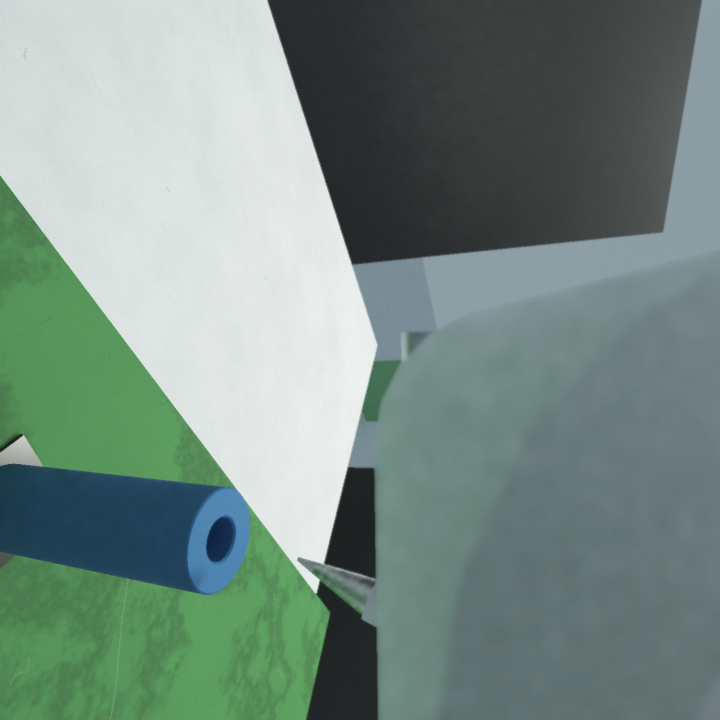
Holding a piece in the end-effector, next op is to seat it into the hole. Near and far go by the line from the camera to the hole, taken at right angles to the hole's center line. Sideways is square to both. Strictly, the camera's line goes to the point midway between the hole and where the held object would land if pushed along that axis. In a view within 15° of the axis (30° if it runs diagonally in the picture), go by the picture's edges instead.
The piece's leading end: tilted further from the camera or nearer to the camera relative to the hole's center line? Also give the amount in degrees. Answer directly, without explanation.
10° nearer

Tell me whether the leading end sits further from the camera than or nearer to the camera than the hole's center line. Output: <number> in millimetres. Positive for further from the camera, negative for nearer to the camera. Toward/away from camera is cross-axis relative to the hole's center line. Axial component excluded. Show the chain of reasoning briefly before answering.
Leading end at (297, 558), hole at (221, 539)
Gap along the axis ≈ 17.0 mm
Pushed straight in, it lands at (240, 549)
Its miss has a component of 20.1 px further from the camera
Scale that way ≈ 2.24 px/mm
Offset = 20.1 / 2.24 = 9.0 mm
Final answer: 9.0

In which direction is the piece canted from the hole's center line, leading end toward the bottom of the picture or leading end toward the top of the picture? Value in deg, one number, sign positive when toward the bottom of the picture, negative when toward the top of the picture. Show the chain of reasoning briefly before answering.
Leading end at (297, 558)
20 mm back along its center line: (370, 597)
If it were straight, that would be at (373, 571)
The difference has a component of 26.9 px toward the bottom of the picture
At about 4.66 px/mm, that's 26.9 / 4.66 = 5.8 mm
Its tail end leans asin(5.8 / 20) = 17° that way, so its leading end points toward the top of the picture
Final answer: -17
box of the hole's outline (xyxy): [207, 517, 234, 562]
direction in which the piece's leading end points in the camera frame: [-0.89, -0.33, 0.31]
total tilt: 20°
